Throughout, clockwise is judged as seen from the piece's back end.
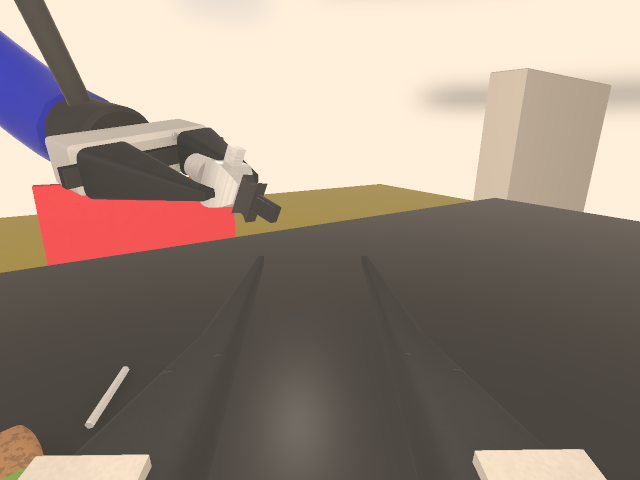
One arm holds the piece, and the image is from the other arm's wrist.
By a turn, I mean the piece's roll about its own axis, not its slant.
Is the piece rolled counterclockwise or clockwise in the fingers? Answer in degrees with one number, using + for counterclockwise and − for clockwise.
16
